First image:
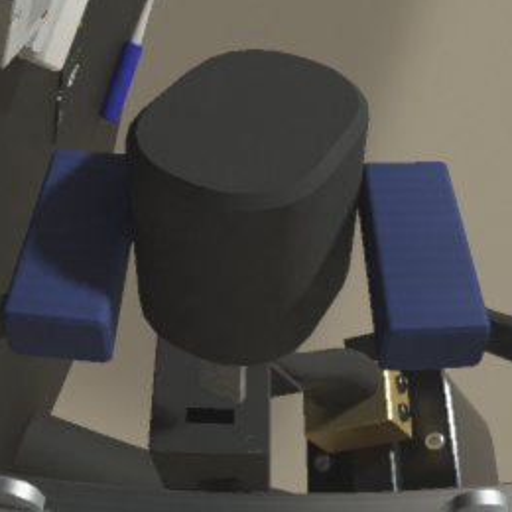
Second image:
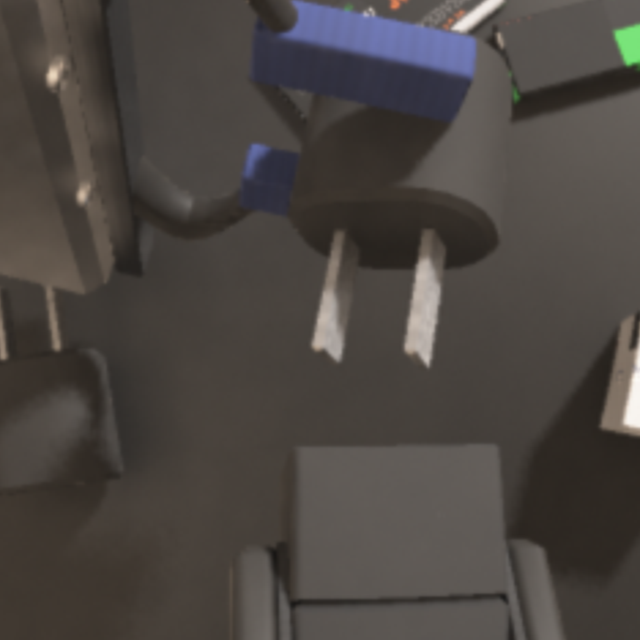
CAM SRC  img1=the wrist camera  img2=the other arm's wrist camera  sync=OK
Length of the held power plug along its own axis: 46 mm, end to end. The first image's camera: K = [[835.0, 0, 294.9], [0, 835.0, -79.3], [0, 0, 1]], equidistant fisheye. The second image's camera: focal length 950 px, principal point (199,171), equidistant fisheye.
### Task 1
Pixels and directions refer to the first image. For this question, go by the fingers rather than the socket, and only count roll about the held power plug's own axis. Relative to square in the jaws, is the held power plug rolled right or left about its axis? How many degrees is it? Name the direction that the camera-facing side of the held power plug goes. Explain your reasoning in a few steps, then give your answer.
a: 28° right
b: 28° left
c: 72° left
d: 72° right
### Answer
Across its tip, its midline runs from (226,354) to (264,371)
Square in the fingers, that would run from (223,362) to (266,363)
So it's rolled about 28° left
So: b

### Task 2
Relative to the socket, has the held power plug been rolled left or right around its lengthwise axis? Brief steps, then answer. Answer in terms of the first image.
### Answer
Across its tip, its midline runs from (226,354) to (264,371)
Matched to the socket, that would run from (223,362) to (266,363)
So it's rolled about 28° left
So: left

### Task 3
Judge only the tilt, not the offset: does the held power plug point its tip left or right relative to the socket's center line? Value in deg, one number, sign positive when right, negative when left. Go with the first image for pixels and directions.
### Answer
-3

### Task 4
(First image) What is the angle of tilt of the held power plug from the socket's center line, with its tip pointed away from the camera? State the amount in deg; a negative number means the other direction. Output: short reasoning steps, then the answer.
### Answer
Tip at (245,363)
30 mm back along its center line: (248,217)
If it were straight, that would be at (238,257)
The difference has a component of 41.6 px away from the camera
At about 6.87 px/mm, that's 41.6 / 6.87 = 6.1 mm
Its tail end leans asin(6.1 / 30) = 12° that way, so its tip points toward the camera
So: -12

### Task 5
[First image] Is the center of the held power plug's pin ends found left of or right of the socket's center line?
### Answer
right

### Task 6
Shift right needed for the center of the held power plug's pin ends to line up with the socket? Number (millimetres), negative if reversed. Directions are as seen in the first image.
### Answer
-5.3

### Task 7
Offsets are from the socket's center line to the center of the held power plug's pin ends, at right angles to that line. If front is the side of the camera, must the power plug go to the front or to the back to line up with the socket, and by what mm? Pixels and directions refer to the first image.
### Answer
To the back, 3.1 mm.

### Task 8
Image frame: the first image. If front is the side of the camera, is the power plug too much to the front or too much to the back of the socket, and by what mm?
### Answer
Too much to the front, 3.1 mm.
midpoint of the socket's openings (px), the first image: (211,380)
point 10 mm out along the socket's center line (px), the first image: (207,354)
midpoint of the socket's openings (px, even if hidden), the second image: (384,461)
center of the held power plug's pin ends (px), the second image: (370,359)
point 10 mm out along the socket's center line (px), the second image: (381,389)
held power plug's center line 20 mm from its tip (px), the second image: (393,224)
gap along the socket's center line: 12.4 mm
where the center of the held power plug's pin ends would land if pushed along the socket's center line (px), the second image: (373,452)
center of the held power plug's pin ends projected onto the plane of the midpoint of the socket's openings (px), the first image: (246,394)

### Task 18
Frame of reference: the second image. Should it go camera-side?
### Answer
No.

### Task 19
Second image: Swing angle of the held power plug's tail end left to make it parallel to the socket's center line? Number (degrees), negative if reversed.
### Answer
12

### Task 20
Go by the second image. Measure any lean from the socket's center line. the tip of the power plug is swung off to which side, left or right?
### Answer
left
